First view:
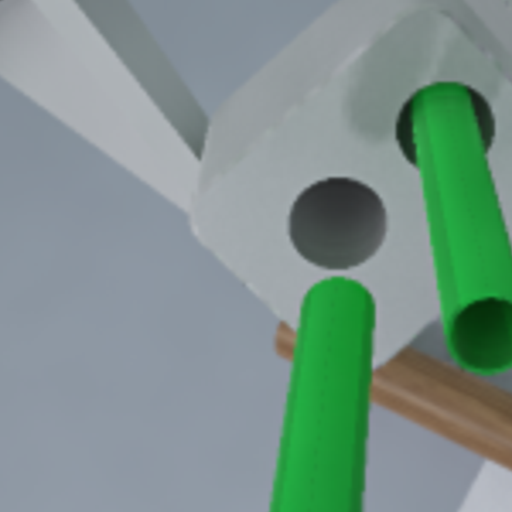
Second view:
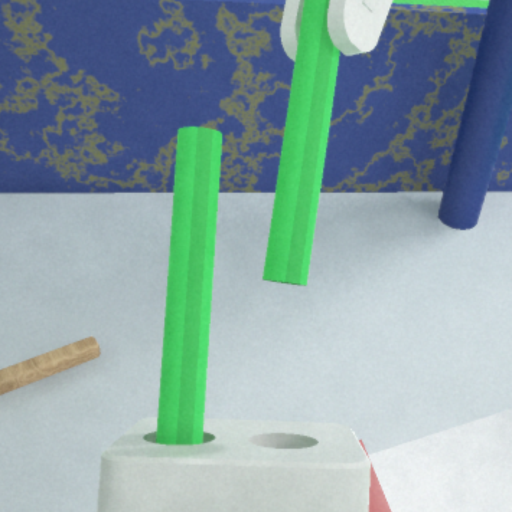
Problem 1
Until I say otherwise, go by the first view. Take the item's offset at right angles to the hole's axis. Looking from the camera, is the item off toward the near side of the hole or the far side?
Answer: Near side
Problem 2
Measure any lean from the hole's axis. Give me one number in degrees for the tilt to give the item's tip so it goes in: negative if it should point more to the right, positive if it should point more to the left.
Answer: +3°
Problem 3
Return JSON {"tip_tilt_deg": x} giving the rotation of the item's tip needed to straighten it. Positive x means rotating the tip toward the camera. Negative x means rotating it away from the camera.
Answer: {"tip_tilt_deg": -4}
